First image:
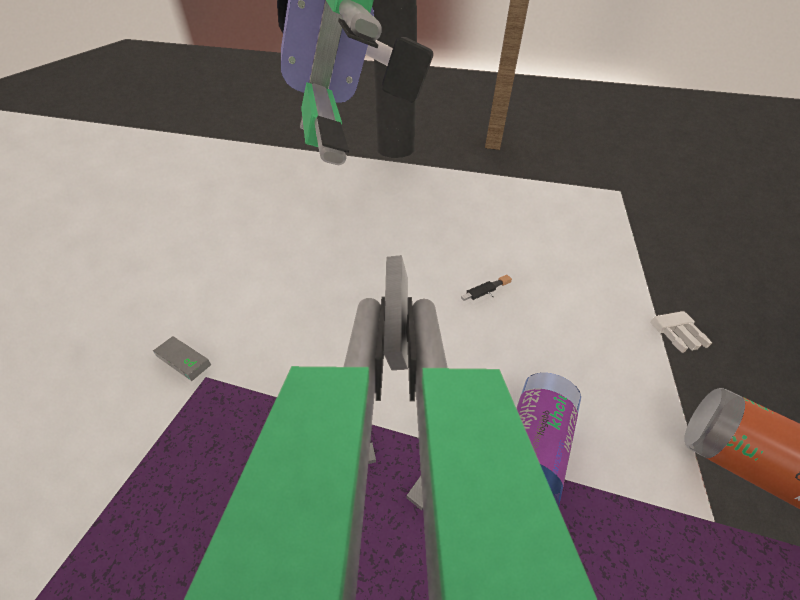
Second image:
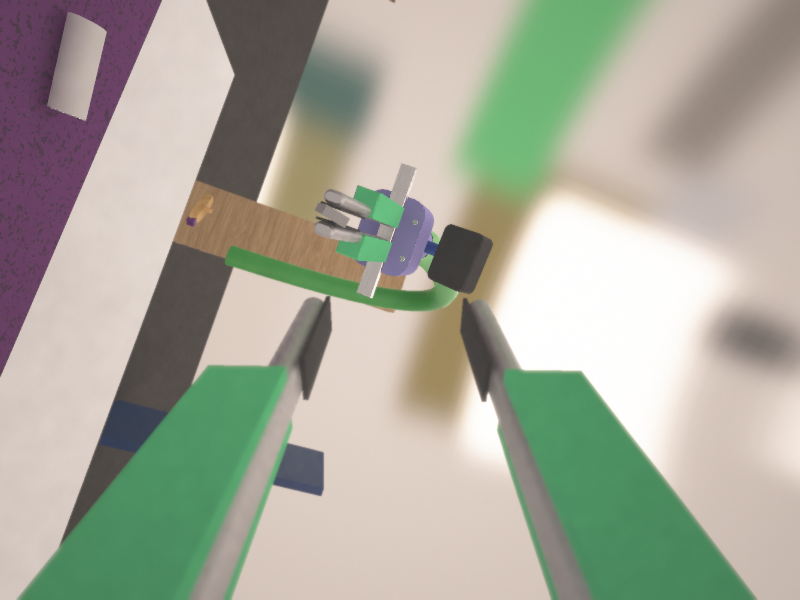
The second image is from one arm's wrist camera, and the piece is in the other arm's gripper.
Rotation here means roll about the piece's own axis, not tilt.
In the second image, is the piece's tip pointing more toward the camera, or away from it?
toward

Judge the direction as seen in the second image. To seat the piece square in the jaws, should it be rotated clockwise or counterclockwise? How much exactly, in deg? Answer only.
counterclockwise, 11 degrees
